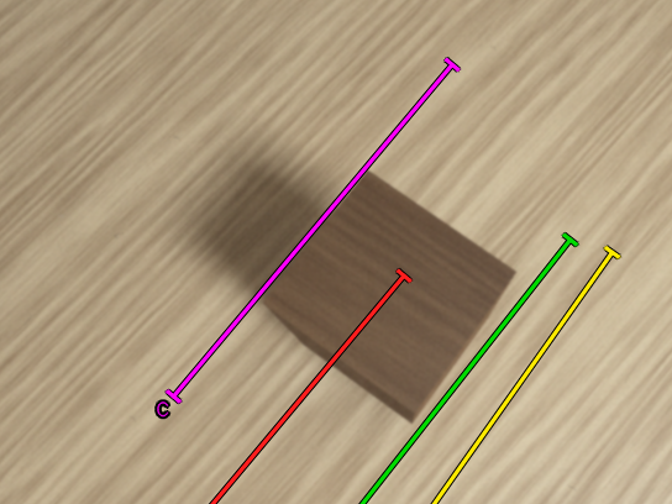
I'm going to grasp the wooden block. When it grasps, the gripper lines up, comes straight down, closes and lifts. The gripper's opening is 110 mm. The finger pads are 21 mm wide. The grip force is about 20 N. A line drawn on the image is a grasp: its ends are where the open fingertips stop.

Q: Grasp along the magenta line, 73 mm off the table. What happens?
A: The fingers miss it, and close on air.
